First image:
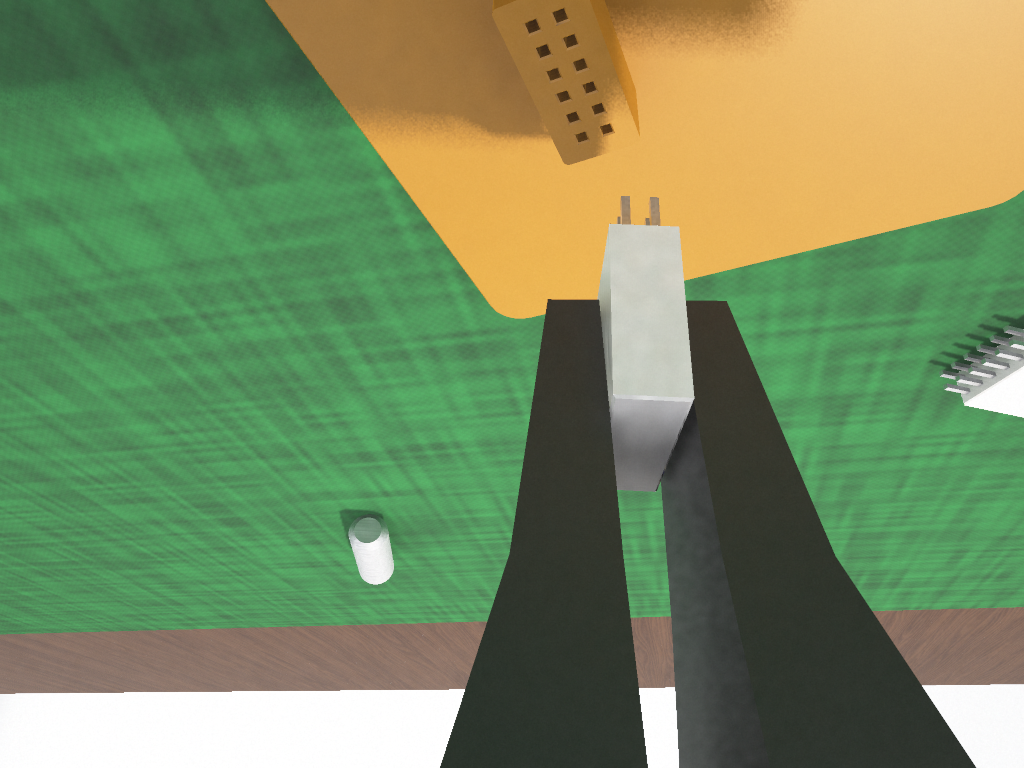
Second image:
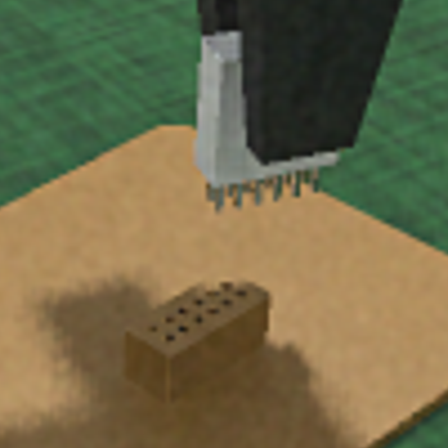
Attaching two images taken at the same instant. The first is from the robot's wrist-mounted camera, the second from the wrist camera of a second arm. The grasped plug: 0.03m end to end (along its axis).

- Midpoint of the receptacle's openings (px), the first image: (571, 82)
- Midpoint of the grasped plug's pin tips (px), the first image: (629, 248)
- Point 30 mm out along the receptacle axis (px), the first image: (575, 263)
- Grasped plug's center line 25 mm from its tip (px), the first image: (636, 413)
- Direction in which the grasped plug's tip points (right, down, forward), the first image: [0.05, -0.84, 0.53]
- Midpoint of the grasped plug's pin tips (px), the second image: (262, 195)
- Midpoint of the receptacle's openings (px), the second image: (198, 310)
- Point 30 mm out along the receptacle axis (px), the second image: (207, 156)
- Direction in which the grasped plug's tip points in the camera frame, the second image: [0.03, 0.73, 0.68]
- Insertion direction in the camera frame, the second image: [0.04, 0.75, 0.66]
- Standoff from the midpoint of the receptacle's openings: 15 mm
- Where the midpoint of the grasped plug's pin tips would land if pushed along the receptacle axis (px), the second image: (256, 267)
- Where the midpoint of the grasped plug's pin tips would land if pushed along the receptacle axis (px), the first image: (623, 170)

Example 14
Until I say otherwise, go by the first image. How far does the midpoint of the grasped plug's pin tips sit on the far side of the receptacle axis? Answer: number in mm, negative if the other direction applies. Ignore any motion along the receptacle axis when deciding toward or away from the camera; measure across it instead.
15

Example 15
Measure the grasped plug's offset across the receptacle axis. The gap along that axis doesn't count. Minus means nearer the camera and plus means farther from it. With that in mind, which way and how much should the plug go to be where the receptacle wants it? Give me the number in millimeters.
-15 mm

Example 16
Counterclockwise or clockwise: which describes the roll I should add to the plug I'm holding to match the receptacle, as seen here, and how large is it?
Counterclockwise, 24.1°.

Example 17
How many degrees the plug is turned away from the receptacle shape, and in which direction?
24.1° clockwise

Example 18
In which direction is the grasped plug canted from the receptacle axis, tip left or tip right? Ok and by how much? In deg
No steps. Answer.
Right, 1.3°

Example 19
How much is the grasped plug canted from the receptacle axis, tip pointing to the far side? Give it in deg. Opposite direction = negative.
0.4

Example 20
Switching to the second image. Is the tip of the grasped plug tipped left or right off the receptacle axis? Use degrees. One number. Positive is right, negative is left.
-0.4
